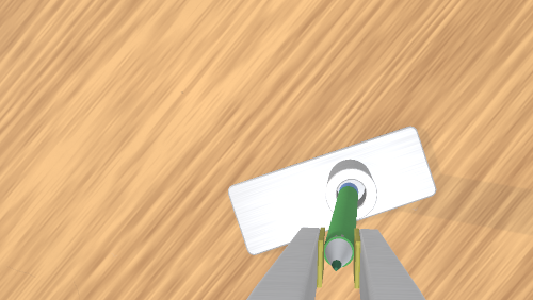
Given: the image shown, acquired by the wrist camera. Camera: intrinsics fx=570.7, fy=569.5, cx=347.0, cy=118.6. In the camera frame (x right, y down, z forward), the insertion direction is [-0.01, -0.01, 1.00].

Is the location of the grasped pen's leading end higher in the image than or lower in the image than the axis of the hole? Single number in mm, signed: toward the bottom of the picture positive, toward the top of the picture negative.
-2.7

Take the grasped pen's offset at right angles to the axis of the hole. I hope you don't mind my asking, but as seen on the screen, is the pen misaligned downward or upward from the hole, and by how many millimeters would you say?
Upward, 2.7 mm

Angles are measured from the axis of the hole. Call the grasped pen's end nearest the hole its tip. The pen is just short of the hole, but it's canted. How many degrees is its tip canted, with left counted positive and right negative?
-2°

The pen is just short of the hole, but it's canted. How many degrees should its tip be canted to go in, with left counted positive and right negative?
+2°

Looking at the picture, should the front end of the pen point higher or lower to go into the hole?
lower

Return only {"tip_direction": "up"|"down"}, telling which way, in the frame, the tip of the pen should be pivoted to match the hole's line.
{"tip_direction": "down"}

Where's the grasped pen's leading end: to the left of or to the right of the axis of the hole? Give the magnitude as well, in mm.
1.3 mm left

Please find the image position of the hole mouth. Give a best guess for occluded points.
[351, 194]

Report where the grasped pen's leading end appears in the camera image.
[348, 191]

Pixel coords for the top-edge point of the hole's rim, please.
[351, 179]

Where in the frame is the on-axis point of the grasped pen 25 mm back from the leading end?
[347, 202]

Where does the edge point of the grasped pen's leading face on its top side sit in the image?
[348, 184]

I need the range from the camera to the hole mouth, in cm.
26.8 cm

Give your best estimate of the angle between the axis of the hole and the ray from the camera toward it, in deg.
8

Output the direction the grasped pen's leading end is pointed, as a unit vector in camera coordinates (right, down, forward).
[0.03, -0.04, 1.00]

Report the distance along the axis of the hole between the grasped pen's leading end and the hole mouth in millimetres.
Can't tell exactly when looking along the axis: roughly 0 to 15 mm. A look from the side would settle it.

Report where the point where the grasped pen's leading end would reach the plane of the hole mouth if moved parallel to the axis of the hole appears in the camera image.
[348, 188]
